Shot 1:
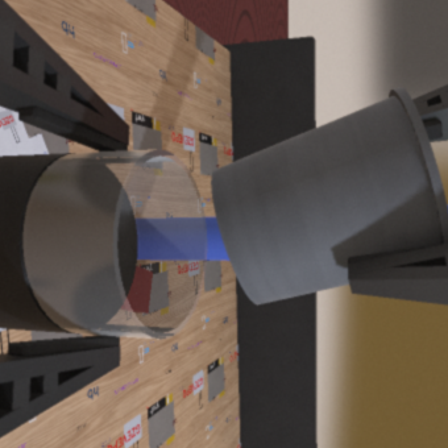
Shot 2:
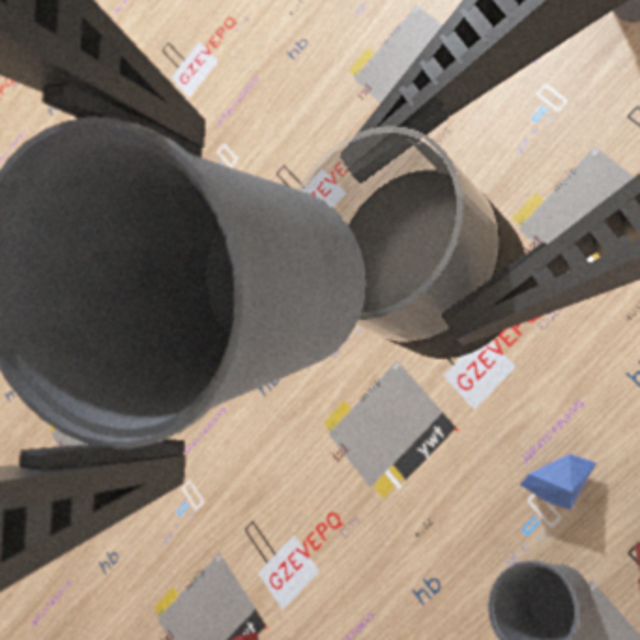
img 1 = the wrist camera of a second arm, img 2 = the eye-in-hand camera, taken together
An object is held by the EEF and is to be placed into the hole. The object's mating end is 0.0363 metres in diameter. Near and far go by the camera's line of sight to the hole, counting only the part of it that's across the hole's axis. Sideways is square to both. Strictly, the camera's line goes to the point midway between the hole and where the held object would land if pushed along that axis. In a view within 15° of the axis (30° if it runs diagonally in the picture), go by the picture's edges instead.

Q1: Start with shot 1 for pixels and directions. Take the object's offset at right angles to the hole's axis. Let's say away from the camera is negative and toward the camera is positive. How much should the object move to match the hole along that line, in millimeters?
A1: +20 mm
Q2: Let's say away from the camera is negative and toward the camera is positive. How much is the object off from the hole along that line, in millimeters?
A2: -20 mm
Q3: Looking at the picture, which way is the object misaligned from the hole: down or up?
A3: Up
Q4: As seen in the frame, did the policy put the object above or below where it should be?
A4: Above
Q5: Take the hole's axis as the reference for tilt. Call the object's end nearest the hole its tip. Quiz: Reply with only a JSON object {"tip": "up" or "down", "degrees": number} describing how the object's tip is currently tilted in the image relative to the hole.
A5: {"tip": "down", "degrees": 17.5}
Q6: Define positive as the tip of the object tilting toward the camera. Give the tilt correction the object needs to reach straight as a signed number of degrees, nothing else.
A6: -8.3
